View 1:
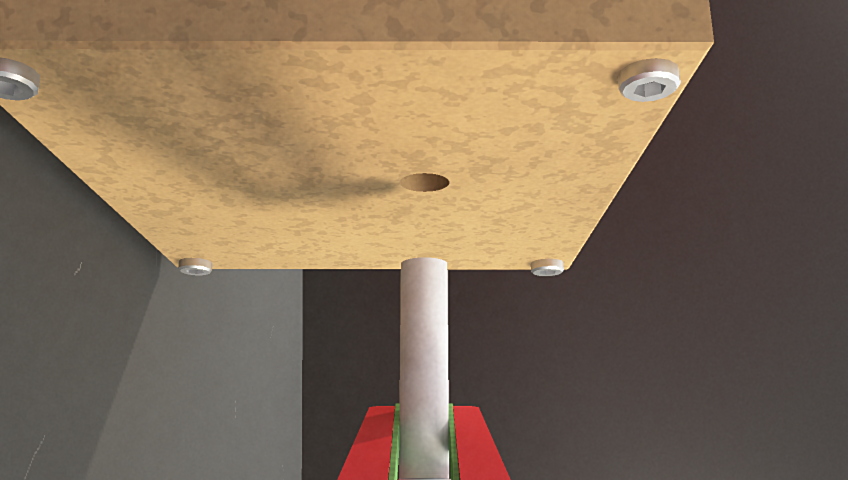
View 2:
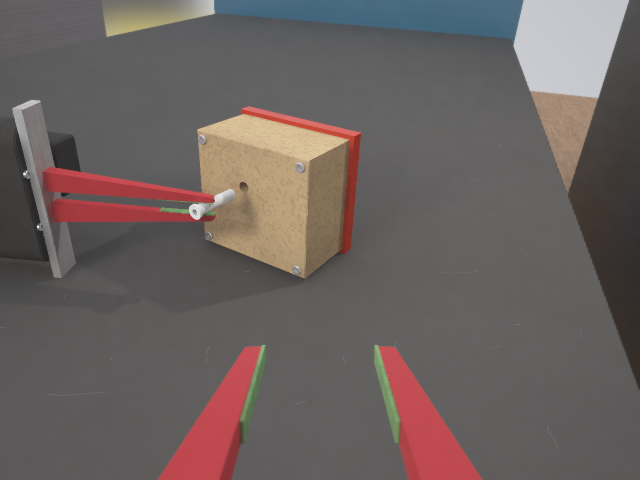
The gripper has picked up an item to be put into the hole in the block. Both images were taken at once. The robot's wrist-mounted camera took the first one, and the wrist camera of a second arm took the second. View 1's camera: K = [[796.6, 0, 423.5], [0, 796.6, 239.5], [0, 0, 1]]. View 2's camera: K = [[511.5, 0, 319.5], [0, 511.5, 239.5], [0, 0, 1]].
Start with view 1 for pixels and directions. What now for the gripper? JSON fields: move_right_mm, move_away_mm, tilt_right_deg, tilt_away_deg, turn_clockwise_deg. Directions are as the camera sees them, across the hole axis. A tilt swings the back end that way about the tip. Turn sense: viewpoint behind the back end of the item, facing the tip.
{"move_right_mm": 0.1, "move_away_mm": -0.4, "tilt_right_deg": 0, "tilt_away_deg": 0, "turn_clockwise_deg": 0}
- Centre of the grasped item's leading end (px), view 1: [424, 263]
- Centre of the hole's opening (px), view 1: [424, 182]
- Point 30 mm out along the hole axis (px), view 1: [424, 383]
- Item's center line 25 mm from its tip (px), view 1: [424, 439]
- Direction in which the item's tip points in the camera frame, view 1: [0.00, -0.95, 0.30]
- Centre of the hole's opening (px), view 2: [243, 187]
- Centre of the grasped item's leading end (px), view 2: [231, 194]
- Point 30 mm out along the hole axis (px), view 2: [211, 203]
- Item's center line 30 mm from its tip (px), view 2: [197, 210]
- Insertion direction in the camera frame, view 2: [0.53, -0.40, 0.75]
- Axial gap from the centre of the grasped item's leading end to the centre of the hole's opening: 12.6 mm
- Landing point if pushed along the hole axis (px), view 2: [244, 187]
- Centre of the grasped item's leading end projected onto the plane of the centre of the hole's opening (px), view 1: [424, 183]
